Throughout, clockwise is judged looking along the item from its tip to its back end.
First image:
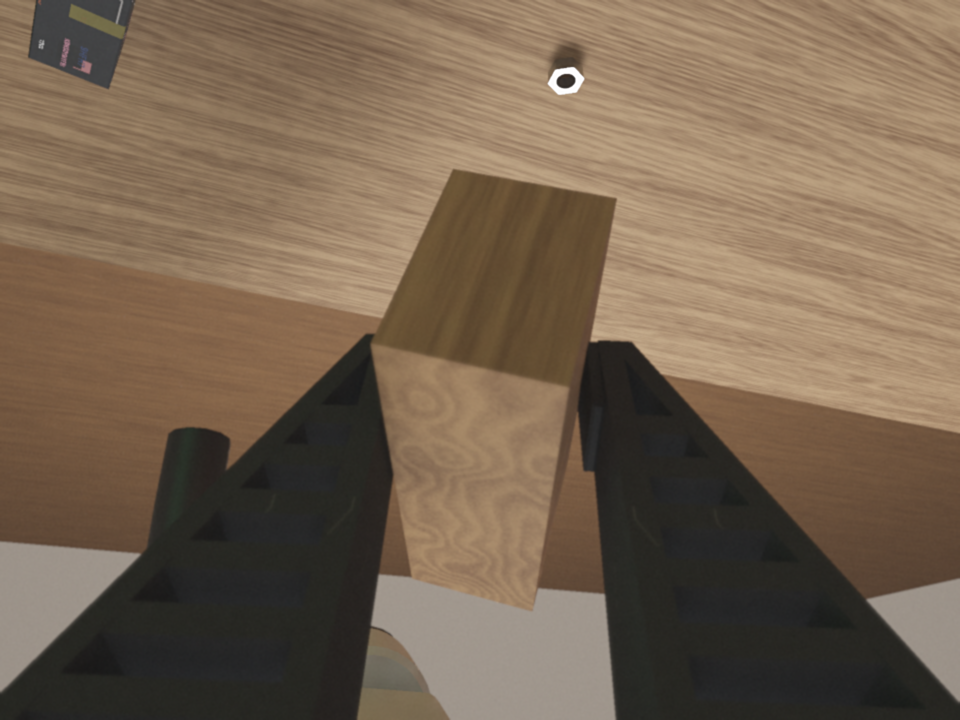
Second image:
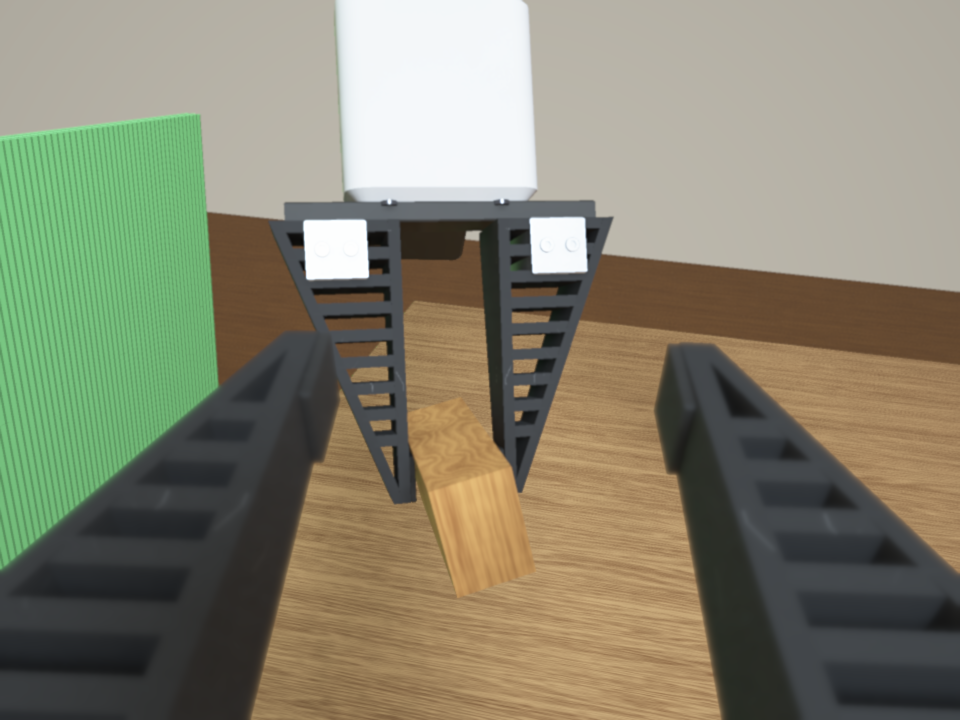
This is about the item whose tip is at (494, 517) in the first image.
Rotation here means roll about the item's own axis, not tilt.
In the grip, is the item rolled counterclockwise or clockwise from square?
Counterclockwise

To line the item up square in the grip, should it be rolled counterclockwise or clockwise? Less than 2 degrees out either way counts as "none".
Clockwise

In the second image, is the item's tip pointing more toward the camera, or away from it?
Toward
